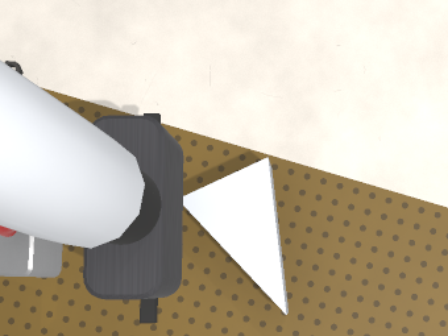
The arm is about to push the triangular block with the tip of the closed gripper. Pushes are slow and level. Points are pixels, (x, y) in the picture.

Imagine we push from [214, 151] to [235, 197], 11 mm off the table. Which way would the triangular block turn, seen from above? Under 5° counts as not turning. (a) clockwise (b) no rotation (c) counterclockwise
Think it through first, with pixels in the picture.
In the picture, it goes mostly down.
The center of mass is at [246, 226].
The push's line passes through the center of mass.
Pushing down, through the center of mass, slides it with almost no turn.
Answer: b
